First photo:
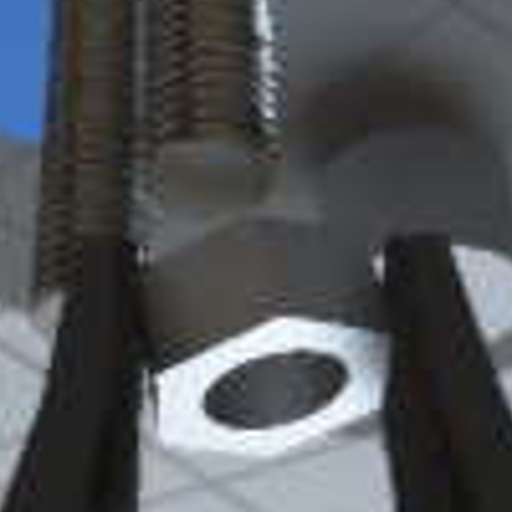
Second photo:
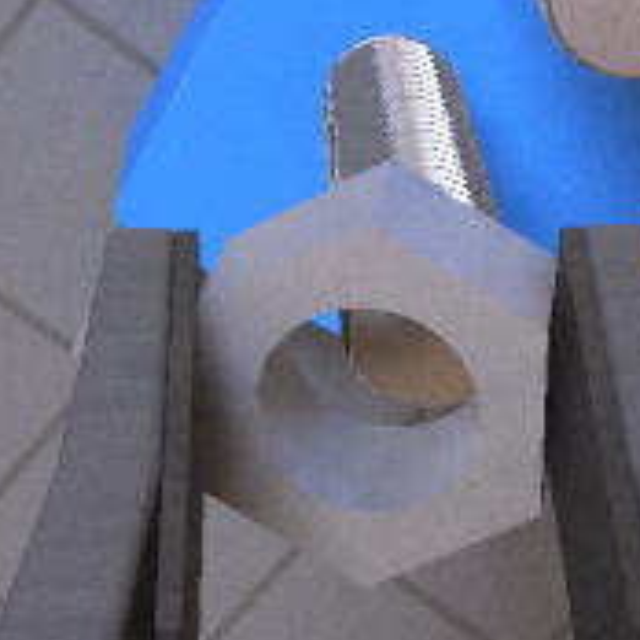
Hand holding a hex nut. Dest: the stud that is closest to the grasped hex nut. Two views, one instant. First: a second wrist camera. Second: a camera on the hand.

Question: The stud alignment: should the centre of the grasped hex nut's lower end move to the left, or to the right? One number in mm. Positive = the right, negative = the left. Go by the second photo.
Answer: 3.5
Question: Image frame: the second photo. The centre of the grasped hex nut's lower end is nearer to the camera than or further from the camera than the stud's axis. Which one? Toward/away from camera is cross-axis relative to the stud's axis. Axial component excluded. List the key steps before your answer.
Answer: The second photo: leading end at (390, 333), stud at (433, 330)
The first photo: leading end at (249, 288), stud at (210, 184)
Let g be the gap along the axis, d the offset away from the second photo's camera, and s the offset to the right in the second photo
s ≈ -3.5 mm
In the second photo it looks -0.3 mm out along the axis: 0.42 g + 0.91 d + 0.02 s = -0.3
In the first photo it looks 11.9 mm out along the axis: 0.79 g - 0.61 d + 0.09 s = 11.9
Solving: g = 11.3 mm, d = -5.4 mm
Answer: Nearer
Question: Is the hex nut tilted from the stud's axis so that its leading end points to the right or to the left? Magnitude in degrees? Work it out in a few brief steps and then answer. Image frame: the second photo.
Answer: Leading end at (390, 333)
10 mm back along its center line: (373, 389)
If it were straight, that would be at (398, 389)
The difference has a component of 24.5 px to the left
At about 13.47 px/mm, that's 24.5 / 13.47 = 1.8 mm
Its back end leans asin(1.8 / 10) = 10° that way, so its leading end points to the right
Answer: Right, 10°
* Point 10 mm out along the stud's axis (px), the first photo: (211, 255)
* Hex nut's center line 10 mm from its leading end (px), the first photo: (268, 363)
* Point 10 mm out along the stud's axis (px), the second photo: (443, 382)
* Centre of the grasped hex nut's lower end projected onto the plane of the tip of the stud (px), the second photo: (383, 277)
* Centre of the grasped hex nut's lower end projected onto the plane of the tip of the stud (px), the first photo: (246, 209)
